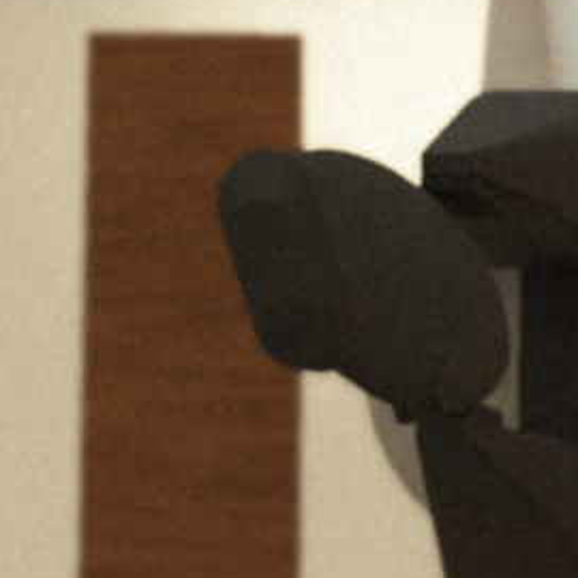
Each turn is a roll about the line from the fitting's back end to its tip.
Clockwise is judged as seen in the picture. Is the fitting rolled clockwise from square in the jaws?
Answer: no
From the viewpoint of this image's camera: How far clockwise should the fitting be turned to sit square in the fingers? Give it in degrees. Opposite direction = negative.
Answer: 20
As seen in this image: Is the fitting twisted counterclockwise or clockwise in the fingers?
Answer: counterclockwise
